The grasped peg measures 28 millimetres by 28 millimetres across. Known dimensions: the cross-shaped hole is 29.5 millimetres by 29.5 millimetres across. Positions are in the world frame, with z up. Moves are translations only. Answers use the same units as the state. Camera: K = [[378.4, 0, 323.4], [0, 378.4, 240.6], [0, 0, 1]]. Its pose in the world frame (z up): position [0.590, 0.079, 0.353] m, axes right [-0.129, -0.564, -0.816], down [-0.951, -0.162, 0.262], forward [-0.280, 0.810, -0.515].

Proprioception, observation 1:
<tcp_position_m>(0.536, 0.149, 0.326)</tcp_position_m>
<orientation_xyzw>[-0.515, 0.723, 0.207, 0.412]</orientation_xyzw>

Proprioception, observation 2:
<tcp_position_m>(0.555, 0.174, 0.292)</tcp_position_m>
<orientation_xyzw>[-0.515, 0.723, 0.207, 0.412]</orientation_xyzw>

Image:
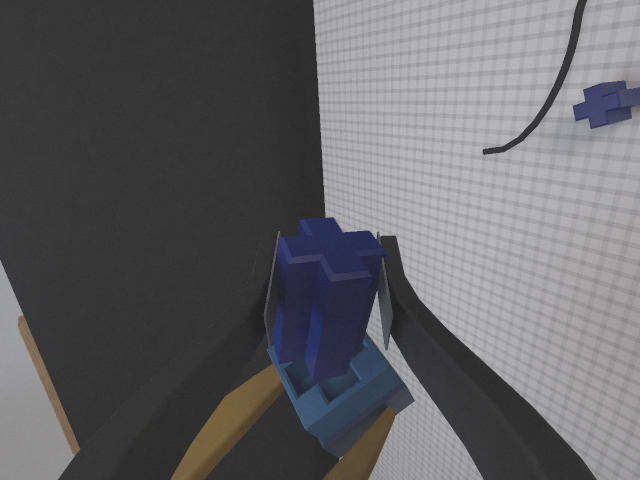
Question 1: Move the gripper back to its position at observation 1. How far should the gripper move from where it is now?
(-0.019, -0.025, 0.034)

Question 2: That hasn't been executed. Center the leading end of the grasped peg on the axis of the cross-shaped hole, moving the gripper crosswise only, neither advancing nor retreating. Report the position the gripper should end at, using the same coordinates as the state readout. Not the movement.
(0.555, 0.177, 0.293)
